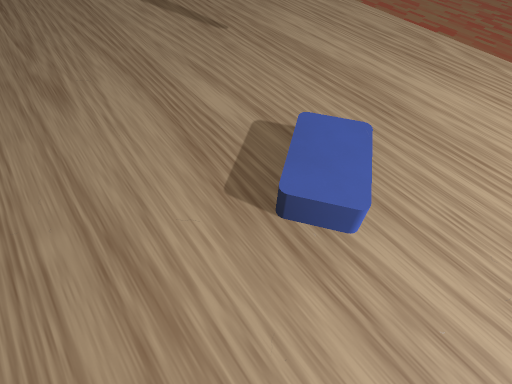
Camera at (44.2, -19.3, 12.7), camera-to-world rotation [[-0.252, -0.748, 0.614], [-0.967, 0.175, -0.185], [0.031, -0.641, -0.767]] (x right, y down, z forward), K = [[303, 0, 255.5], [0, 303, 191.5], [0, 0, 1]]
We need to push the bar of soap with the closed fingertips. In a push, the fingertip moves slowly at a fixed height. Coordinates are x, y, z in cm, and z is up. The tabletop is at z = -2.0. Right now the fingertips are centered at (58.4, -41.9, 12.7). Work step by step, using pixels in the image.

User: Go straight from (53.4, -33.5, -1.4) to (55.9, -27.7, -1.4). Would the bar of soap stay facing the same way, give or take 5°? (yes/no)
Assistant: Center of mass: (326, 167)
Path: (431, 186) to (328, 172)
The line of the push goes through the center of mass.
That leaves almost no lever to turn it.
Answer: yes
